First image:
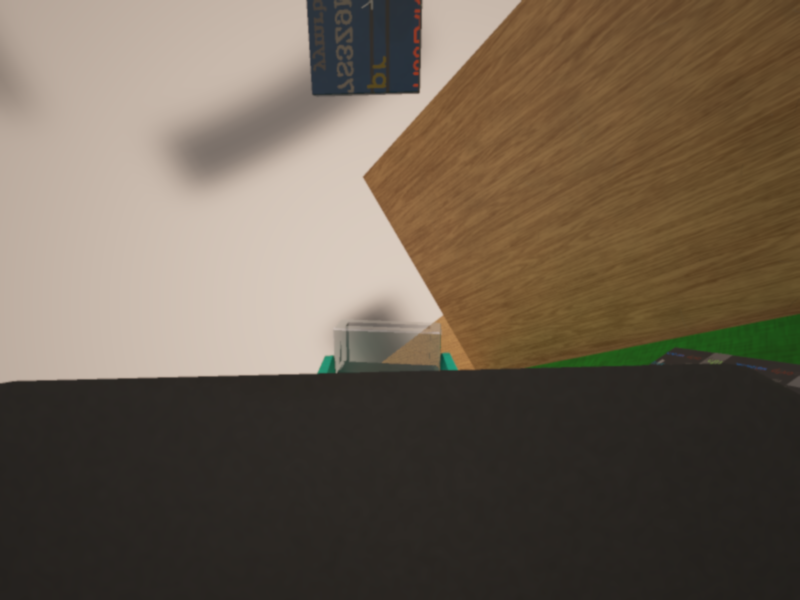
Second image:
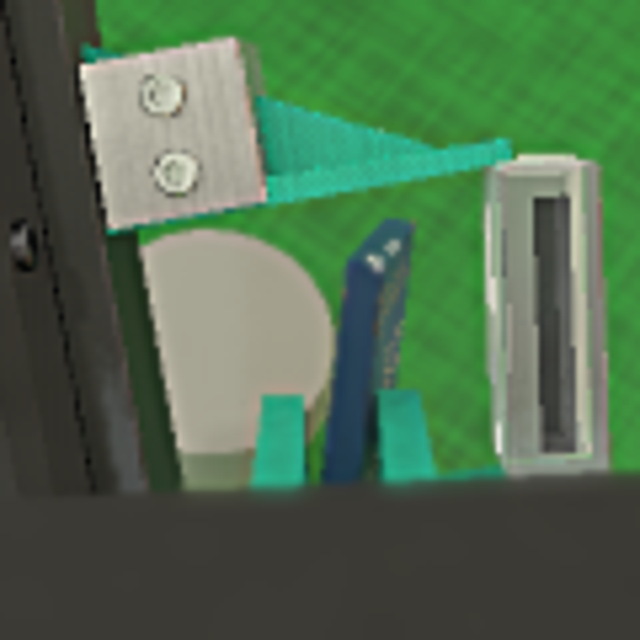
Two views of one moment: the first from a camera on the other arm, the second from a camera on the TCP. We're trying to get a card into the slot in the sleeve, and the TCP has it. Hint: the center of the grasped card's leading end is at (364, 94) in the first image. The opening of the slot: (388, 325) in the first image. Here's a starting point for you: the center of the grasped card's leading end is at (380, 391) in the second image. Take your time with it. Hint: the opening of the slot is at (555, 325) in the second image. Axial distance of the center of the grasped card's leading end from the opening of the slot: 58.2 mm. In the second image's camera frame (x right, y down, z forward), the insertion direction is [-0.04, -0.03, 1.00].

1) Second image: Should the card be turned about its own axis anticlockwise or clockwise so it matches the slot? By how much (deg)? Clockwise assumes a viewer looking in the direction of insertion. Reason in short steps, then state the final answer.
Across its leading end, its midline runs from (365, 389) to (395, 393)
Matched to the slot, that would run from (365, 392) to (395, 391)
So it's rolled about 9° clockwise
Answer: anticlockwise, 9 degrees
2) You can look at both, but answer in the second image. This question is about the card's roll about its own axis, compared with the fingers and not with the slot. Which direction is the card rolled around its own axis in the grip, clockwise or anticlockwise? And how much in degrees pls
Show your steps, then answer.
Across its leading end, its midline runs from (365, 389) to (395, 393)
Square in the fingers, that would run from (365, 392) to (395, 391)
So it's rolled about 9° clockwise
Answer: clockwise, 9 degrees
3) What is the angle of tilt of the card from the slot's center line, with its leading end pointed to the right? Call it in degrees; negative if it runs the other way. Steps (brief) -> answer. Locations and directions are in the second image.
Leading end at (380, 391)
30 mm back along its center line: (342, 480)
If it were straight, that would be at (394, 471)
The difference has a component of 52.6 px to the left
At about 18.59 px/mm, that's 52.6 / 18.59 = 2.8 mm
Its rear end leans asin(2.8 / 30) = 5° that way, so its leading end points to the right
Answer: 5
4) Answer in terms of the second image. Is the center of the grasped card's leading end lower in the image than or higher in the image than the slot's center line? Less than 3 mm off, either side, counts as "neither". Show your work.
Leading end at (380, 391), slot at (555, 325)
Gap along the axis ≈ 58.2 mm
Pushed straight in, it lands at (364, 307)
Its miss has a component of 18.8 px toward the top of the picture
Scale that way ≈ 10.1 px/mm
Offset = 18.8 / 10.1 = 1.9 mm
Answer: neither
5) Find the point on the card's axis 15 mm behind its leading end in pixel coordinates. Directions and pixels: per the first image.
(363, 10)
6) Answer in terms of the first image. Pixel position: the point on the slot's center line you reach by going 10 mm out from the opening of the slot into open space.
(388, 293)
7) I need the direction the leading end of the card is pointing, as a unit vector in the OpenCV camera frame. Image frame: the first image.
[-0.02, 0.94, 0.33]
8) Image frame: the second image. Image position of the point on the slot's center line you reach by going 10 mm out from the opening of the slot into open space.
(567, 336)
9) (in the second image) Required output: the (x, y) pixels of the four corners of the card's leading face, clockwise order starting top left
(385, 217), (416, 221), (374, 564), (344, 560)
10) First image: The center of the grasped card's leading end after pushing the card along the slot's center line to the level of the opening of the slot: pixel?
(368, 347)
